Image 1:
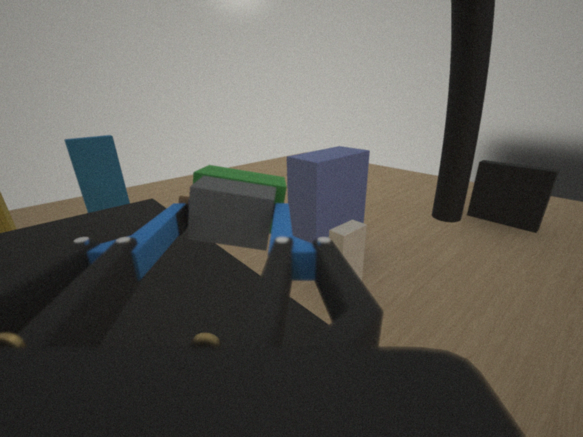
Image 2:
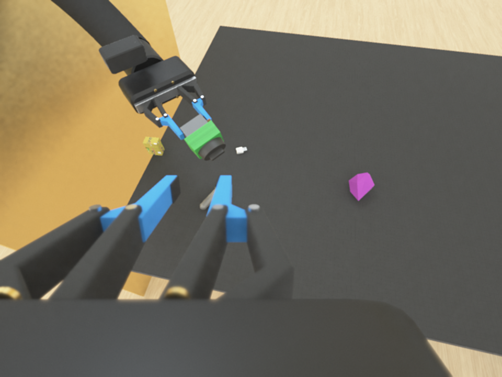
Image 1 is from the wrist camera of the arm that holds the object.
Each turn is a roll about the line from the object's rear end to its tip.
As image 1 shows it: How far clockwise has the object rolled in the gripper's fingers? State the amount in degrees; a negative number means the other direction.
10
